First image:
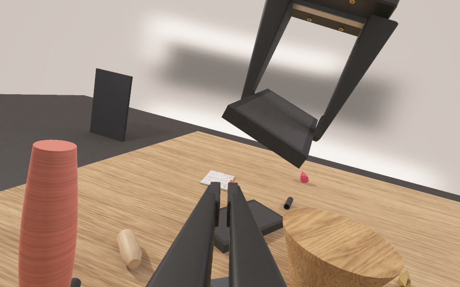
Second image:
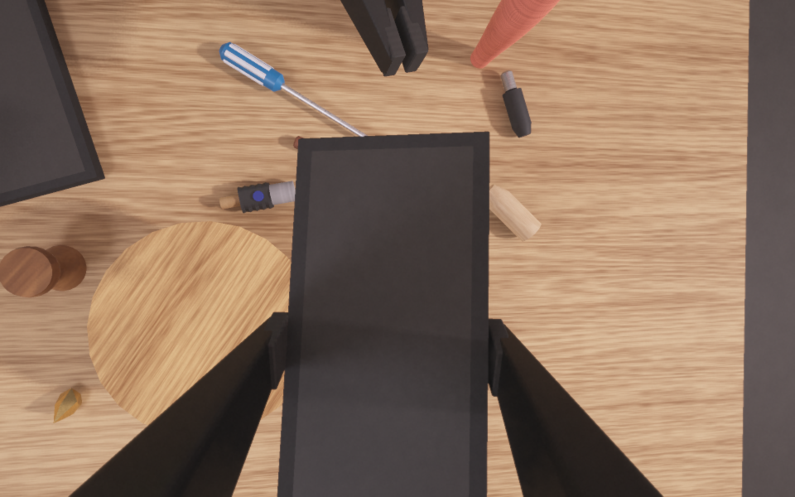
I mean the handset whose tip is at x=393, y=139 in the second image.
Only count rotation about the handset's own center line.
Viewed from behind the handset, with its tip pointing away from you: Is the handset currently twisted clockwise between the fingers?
no
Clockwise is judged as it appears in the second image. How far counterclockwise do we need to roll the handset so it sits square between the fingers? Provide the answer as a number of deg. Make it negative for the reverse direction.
-11.0
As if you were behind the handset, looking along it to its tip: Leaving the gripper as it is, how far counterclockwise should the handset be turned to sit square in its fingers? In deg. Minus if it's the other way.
-11.0
